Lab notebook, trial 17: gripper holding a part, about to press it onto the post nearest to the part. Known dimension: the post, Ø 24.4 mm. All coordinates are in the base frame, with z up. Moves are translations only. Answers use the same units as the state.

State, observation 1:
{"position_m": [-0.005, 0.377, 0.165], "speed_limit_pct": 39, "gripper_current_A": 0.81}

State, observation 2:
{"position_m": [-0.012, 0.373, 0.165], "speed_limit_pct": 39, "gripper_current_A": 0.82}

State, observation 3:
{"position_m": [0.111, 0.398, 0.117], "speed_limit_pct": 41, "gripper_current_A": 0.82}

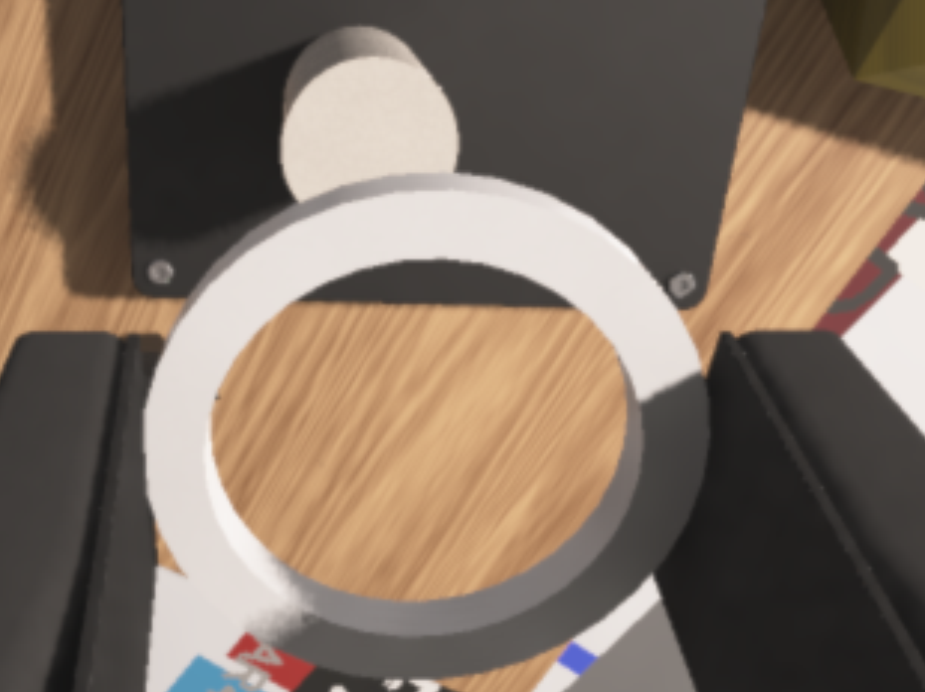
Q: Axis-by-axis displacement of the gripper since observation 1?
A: [0.116, 0.021, -0.048]
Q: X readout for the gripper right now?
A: 0.111
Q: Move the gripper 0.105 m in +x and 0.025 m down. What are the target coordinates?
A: [0.216, 0.398, 0.092]
